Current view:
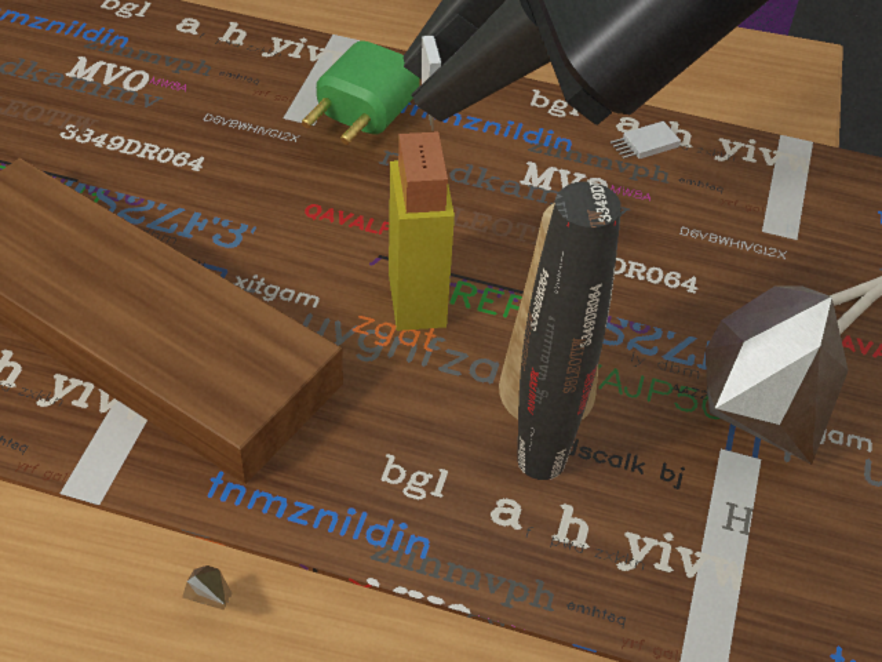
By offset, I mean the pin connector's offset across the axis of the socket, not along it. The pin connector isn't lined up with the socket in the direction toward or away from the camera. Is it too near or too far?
Too near
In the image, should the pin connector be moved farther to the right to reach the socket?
No
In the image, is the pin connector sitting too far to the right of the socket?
Yes
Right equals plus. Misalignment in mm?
1.8 mm
